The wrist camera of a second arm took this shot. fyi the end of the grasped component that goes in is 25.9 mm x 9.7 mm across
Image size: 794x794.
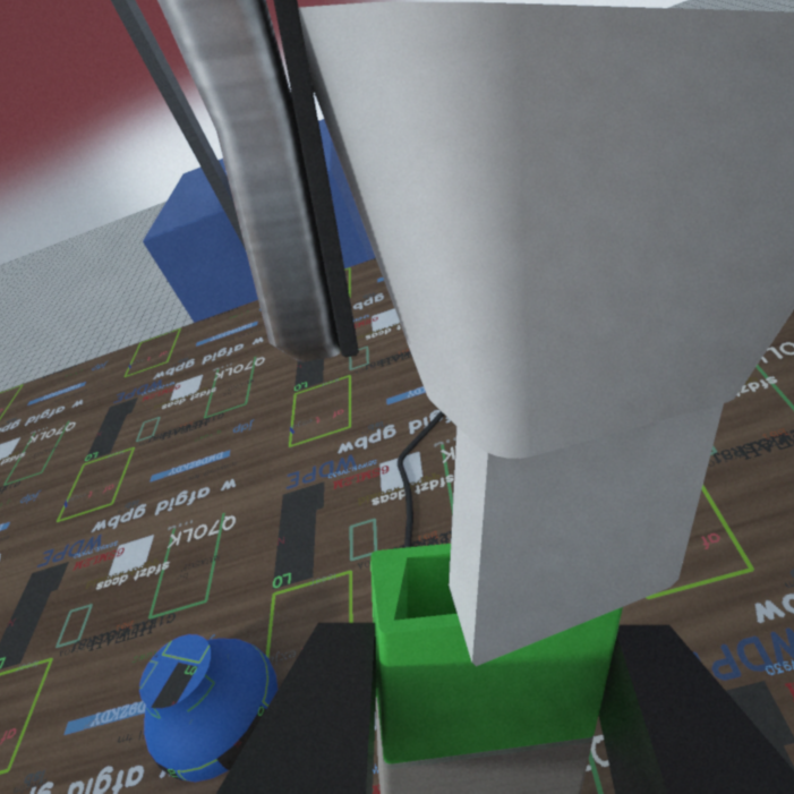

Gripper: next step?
Swing the grasped component's back end 2° toward the camera, pivoting on its tip. Turn it 18° clockwise, as seen from its back end. Move the grasped component 7.1 mm left and 9.2 mm away from the camera. Then guide it straight in.
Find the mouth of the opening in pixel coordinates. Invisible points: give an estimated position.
[492, 577]
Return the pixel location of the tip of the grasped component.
[553, 594]
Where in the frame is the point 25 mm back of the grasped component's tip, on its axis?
[582, 388]
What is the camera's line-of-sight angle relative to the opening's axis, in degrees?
45
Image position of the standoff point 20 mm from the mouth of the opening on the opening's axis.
[503, 449]
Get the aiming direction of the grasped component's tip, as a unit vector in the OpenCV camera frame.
[-0.01, 0.89, 0.46]
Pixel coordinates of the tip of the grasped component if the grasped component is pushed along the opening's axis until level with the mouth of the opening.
[545, 646]
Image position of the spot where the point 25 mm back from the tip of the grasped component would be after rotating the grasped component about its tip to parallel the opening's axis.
[583, 394]
